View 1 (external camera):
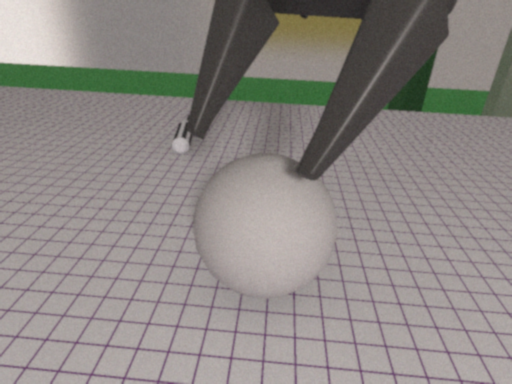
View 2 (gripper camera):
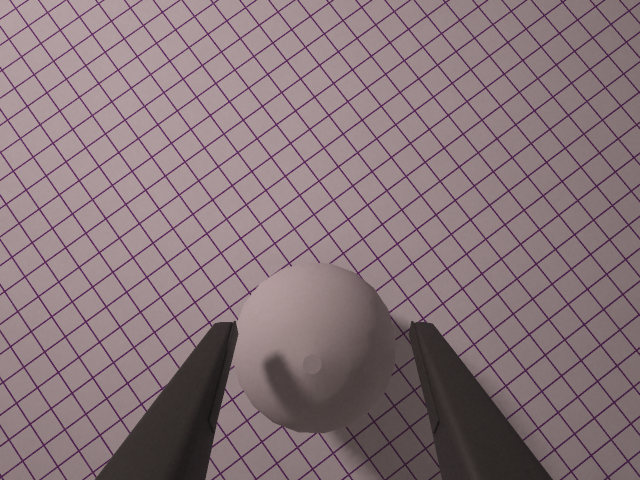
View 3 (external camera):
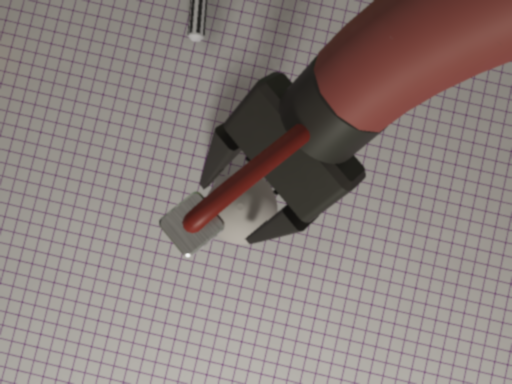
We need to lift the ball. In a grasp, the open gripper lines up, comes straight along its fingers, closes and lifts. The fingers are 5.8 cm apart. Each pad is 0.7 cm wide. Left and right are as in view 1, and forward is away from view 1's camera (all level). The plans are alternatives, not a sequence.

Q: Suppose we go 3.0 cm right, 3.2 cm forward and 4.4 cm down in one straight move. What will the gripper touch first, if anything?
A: The ball

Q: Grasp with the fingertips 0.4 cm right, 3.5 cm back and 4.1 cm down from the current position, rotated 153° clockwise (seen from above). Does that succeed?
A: No.

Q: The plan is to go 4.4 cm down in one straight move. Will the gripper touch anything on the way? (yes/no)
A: yes

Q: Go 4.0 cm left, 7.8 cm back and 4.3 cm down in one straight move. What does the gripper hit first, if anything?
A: Nothing

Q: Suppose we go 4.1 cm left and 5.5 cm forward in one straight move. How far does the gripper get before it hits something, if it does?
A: All the way
